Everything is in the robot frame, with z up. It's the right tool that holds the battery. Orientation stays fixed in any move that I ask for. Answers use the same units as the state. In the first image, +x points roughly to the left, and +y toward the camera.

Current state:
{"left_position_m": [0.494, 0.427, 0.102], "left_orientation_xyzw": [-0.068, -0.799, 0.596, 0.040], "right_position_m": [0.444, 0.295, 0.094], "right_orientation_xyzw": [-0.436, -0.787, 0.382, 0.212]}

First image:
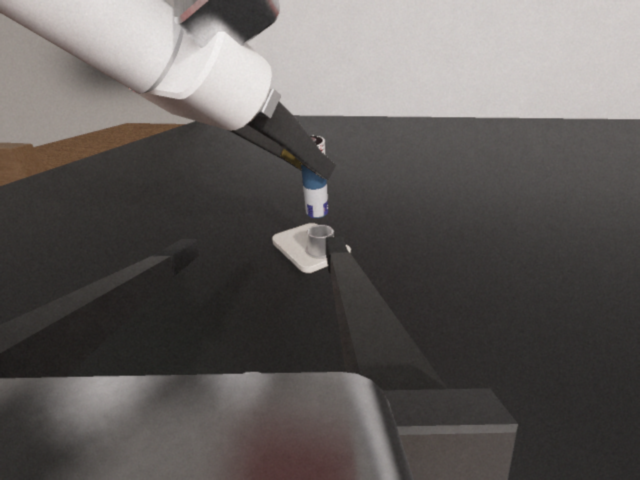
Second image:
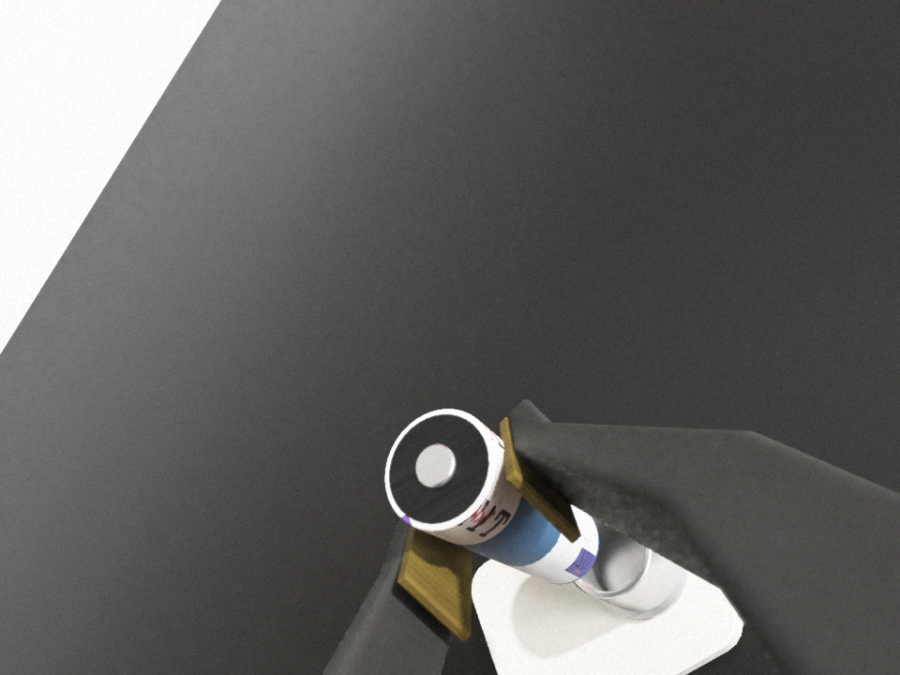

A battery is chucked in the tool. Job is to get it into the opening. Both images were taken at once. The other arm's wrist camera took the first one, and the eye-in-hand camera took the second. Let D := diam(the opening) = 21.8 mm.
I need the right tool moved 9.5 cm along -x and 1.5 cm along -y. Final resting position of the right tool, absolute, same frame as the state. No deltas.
[0.349, 0.280, 0.094]
